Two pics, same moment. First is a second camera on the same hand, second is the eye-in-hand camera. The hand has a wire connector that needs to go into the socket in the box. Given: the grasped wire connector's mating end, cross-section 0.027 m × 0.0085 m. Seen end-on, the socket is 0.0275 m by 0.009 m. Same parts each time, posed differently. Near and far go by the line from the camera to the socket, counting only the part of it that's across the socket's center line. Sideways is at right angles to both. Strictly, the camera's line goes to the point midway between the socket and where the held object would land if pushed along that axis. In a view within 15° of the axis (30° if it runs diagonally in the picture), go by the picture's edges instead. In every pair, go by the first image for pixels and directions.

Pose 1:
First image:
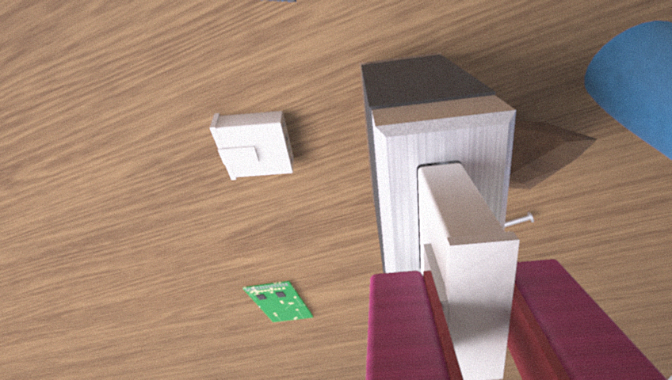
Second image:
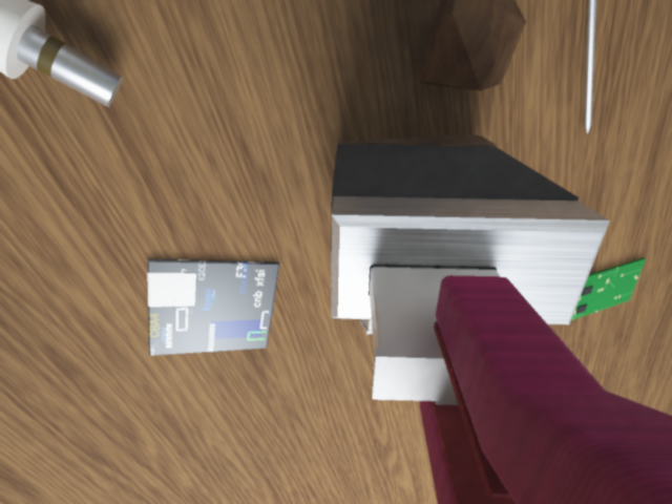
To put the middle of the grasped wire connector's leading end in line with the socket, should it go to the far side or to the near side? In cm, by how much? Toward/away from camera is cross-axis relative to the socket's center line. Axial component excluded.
0.0 cm
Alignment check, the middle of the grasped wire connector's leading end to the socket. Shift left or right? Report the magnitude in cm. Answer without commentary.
0.0 cm
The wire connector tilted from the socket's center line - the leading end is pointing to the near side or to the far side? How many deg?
0°
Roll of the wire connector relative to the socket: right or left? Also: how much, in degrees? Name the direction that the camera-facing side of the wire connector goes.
0°

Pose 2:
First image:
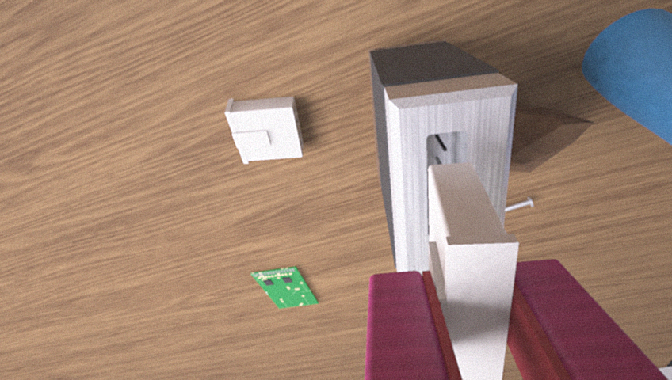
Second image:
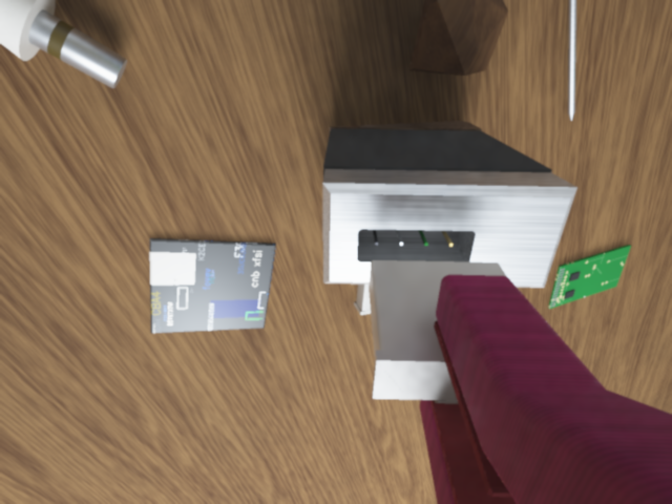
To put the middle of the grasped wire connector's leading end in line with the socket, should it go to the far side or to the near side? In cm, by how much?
Near side, 0.1 cm
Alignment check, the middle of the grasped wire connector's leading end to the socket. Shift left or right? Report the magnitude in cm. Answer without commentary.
Right, 0.2 cm
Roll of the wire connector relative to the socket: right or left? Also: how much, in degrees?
0°

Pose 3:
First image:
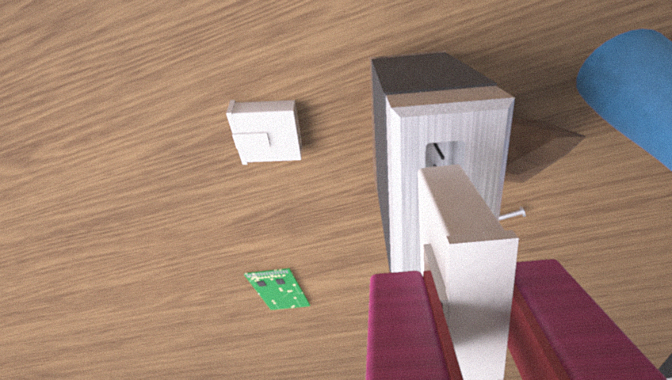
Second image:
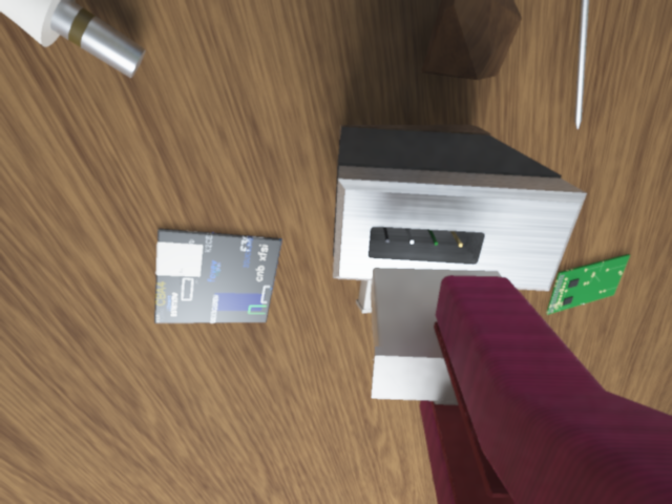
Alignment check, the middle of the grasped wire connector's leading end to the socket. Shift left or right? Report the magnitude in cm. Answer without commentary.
Right, 0.3 cm
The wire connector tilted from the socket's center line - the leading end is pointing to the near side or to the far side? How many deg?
Far side, 1°
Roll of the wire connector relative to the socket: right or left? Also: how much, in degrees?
Left, 2°

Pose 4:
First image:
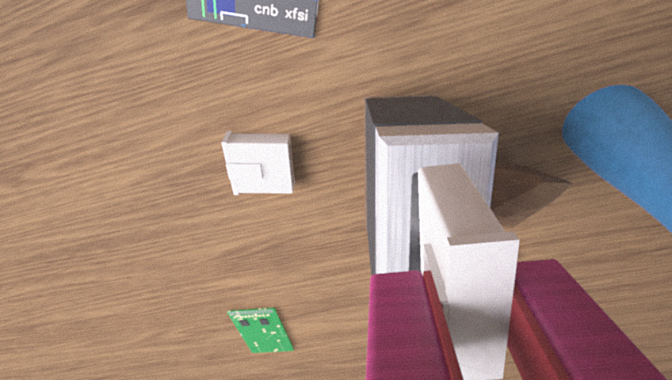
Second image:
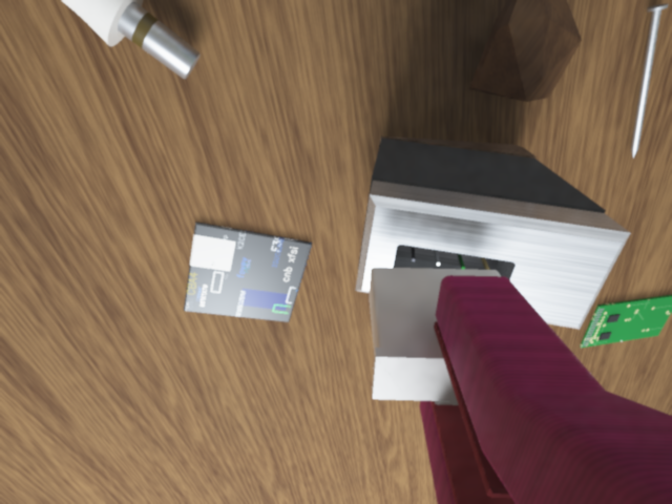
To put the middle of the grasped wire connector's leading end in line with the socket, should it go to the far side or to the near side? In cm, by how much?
Far side, 0.5 cm
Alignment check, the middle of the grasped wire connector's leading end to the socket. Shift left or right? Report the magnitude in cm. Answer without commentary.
Left, 0.3 cm
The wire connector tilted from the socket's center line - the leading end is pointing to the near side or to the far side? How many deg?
Near side, 7°
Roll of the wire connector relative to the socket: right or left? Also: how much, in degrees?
Left, 5°

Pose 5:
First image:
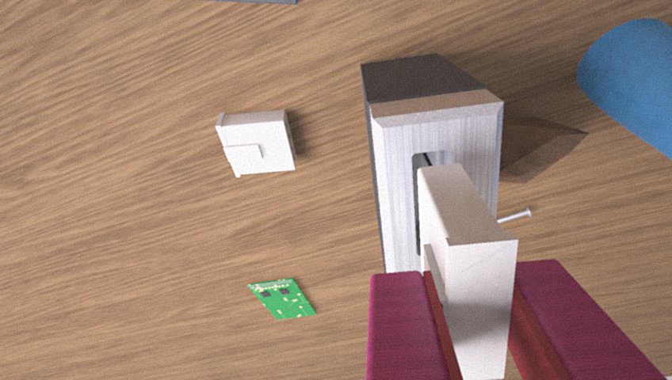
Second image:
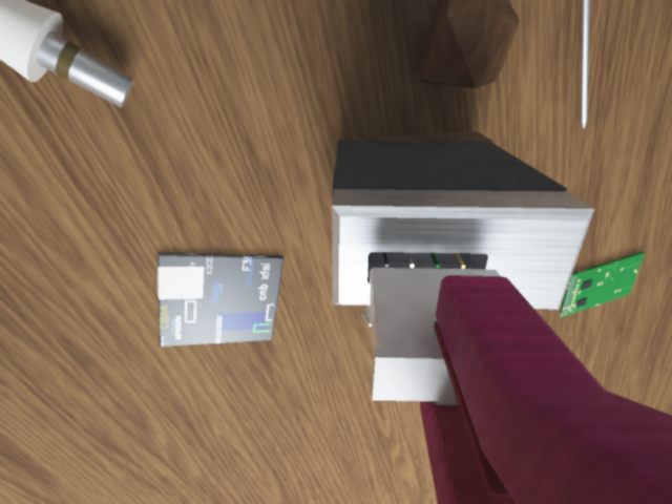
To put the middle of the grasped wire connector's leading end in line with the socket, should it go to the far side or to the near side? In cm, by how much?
0.0 cm
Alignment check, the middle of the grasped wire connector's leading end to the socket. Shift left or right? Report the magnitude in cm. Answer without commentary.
0.0 cm
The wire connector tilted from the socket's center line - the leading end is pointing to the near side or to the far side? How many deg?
0°
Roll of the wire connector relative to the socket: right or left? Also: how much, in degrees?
0°

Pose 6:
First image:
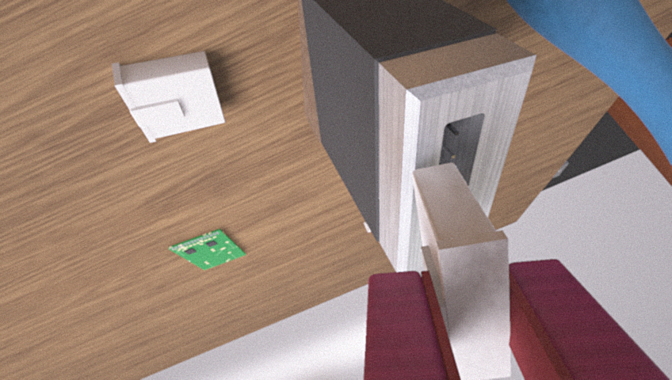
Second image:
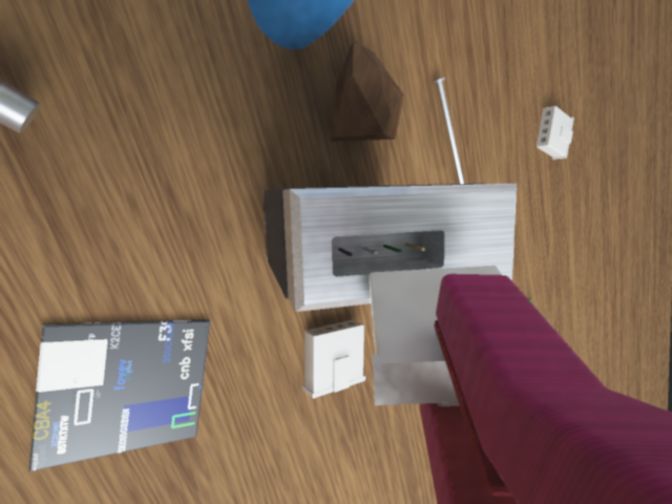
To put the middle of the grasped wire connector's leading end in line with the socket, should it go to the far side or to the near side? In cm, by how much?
Near side, 0.2 cm
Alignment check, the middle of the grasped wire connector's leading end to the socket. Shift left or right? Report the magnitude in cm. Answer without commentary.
Right, 0.9 cm
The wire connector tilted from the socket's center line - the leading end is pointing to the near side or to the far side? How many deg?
Far side, 25°
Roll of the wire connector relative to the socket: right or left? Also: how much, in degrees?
Left, 5°
